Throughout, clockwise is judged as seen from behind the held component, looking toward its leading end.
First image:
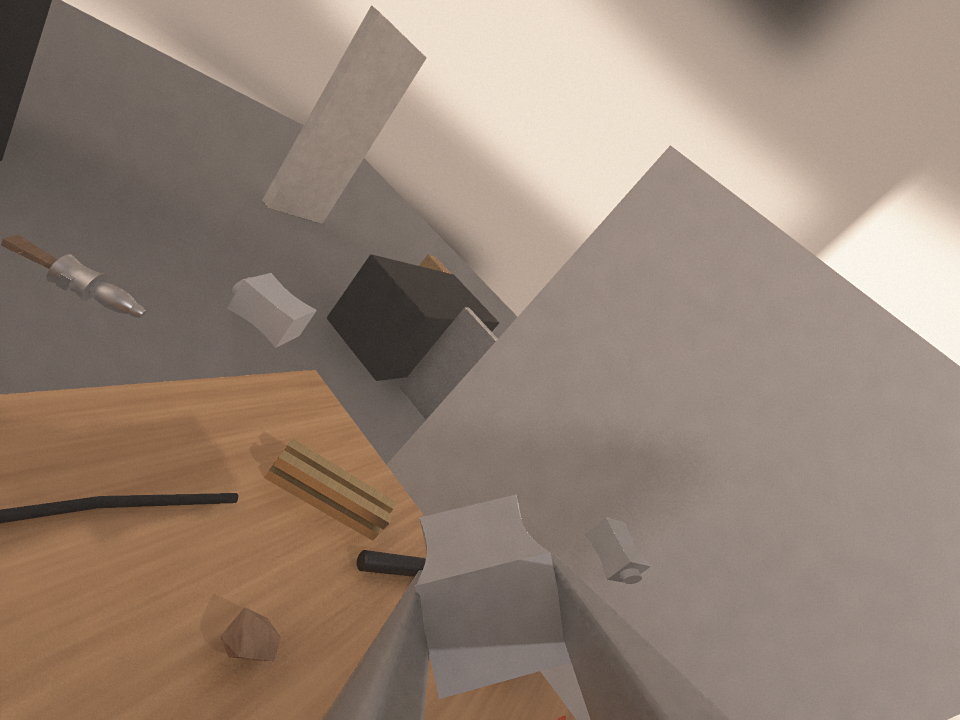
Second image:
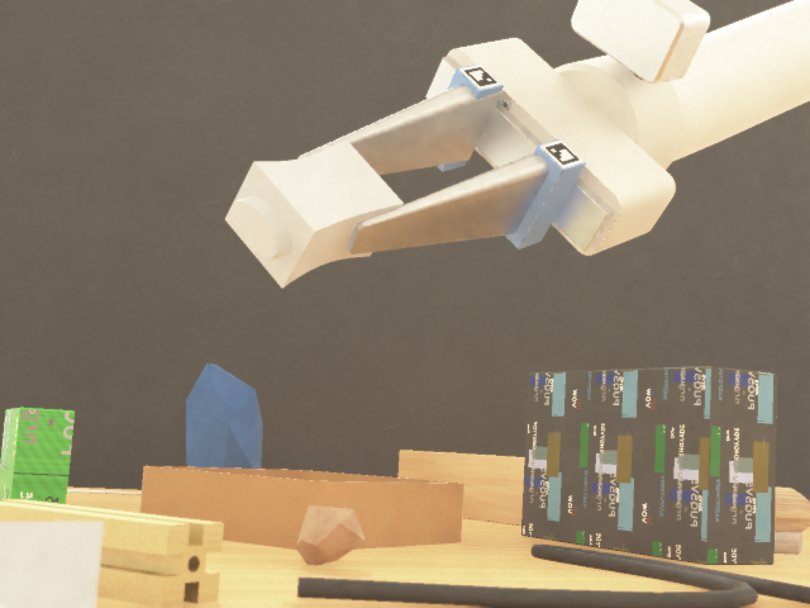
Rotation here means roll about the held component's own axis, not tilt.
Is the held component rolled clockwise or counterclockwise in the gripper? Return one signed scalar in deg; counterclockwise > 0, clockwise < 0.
5
